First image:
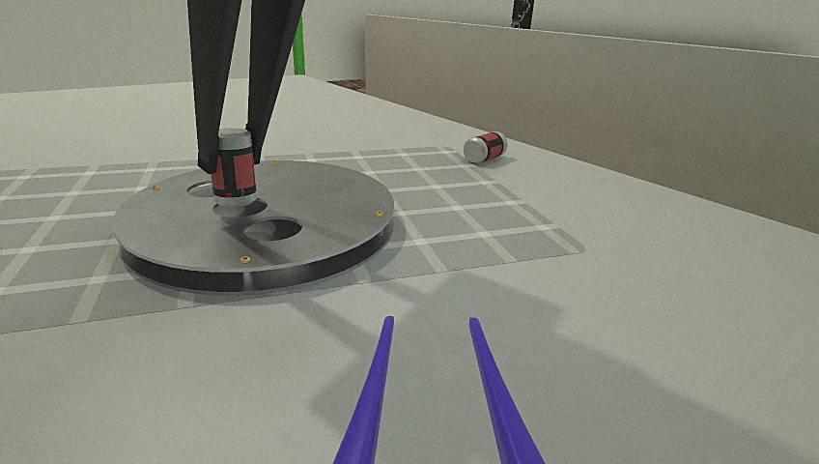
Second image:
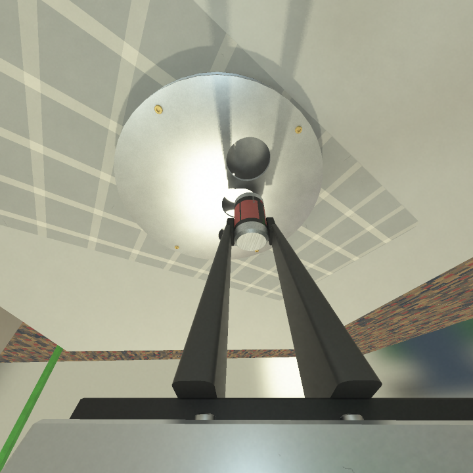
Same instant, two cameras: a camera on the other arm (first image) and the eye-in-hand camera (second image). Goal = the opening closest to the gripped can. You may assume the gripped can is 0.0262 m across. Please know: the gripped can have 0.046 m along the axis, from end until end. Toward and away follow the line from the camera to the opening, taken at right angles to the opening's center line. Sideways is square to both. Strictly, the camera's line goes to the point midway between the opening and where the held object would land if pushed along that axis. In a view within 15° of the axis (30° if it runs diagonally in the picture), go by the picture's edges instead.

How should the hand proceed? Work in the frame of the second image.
Tilt the gripped can's rear end 4 deg to the right and 3 deg nearer to the camera, pivoting on its leading end. Move the gripped can 8 mm to the left and 6 mm further from the camera. Then guide it straight in.

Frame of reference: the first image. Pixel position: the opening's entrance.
[240, 206]

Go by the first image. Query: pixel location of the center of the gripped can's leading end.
[236, 201]

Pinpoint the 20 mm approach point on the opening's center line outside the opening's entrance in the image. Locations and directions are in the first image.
[236, 178]

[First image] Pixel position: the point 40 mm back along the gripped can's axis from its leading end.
[229, 140]

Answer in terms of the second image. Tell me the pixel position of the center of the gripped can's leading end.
[248, 202]

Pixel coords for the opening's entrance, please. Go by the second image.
[240, 204]

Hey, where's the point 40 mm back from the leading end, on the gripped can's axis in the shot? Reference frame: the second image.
[251, 236]

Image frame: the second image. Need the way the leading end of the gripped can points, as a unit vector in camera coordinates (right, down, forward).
[0.00, -0.77, 0.64]

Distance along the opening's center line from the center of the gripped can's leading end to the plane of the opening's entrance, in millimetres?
8 mm

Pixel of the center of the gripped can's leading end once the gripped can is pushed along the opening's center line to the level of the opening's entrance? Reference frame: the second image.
[247, 197]

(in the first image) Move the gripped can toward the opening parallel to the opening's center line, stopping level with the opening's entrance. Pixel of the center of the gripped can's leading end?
[237, 212]
